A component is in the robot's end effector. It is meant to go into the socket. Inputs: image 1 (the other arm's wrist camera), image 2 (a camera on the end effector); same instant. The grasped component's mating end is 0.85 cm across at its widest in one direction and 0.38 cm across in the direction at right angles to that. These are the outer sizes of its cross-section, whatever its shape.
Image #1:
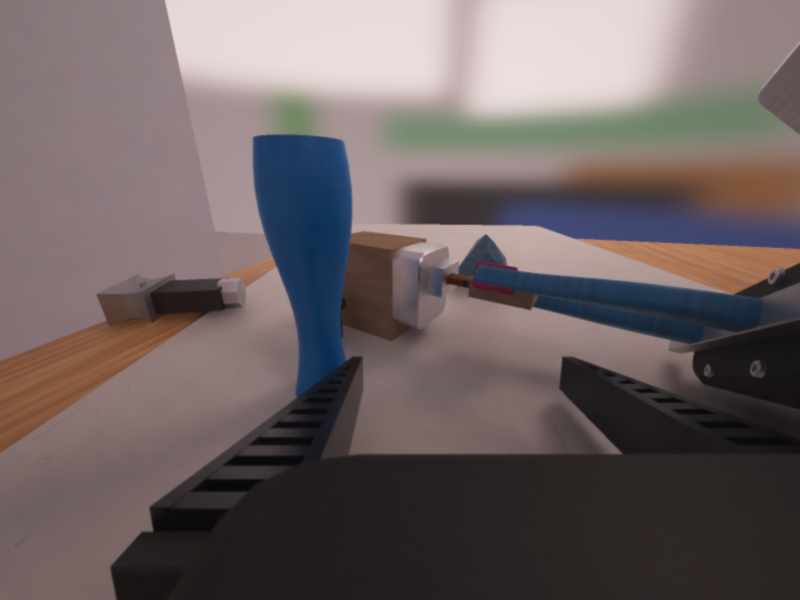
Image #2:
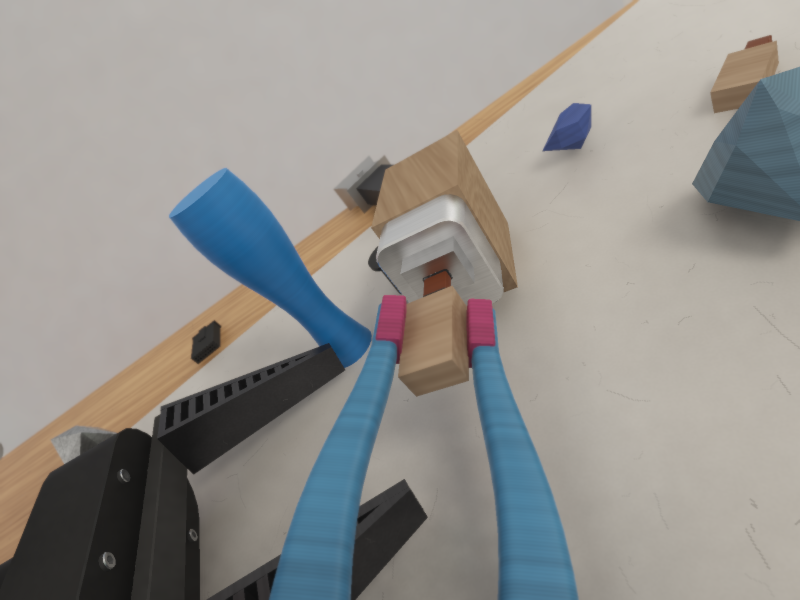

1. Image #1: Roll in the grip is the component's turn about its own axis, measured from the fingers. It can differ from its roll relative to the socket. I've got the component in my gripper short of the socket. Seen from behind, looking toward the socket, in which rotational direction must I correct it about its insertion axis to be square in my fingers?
Clockwise
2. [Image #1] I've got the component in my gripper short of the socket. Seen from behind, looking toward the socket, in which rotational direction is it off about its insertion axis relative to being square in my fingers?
Counter-clockwise
